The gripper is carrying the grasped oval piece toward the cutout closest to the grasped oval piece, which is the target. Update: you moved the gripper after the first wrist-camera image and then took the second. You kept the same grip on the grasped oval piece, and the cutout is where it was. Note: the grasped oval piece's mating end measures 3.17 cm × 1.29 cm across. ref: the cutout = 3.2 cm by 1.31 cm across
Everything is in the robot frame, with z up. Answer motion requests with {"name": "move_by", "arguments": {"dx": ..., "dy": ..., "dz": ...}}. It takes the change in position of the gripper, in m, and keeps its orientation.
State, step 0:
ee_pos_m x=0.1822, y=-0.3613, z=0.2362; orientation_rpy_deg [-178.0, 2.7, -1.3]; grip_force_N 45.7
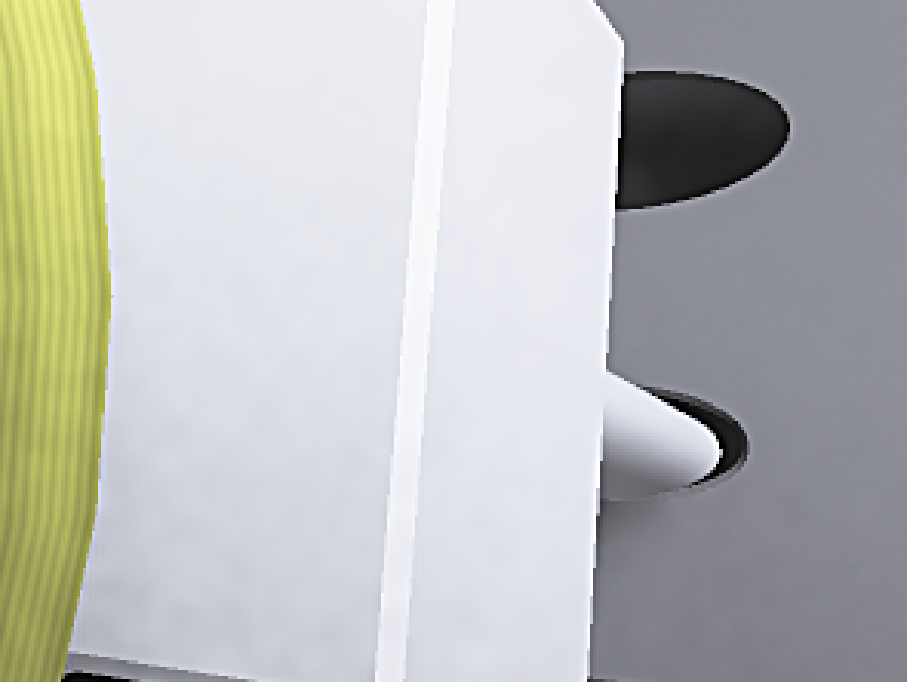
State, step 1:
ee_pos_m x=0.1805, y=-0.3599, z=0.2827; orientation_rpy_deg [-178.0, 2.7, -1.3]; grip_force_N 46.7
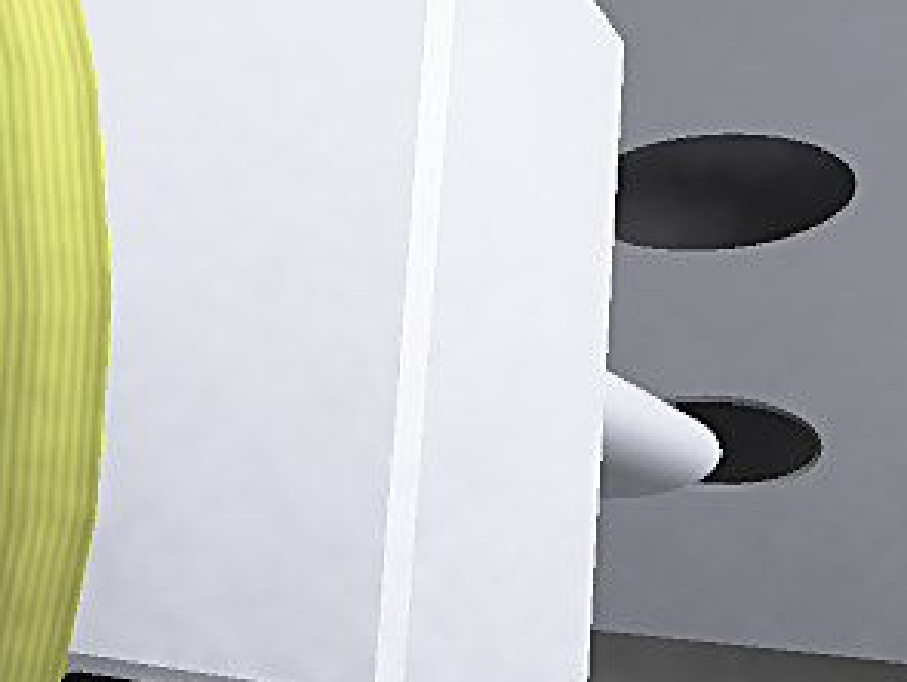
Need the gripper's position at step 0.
x=0.1822, y=-0.3613, z=0.2362
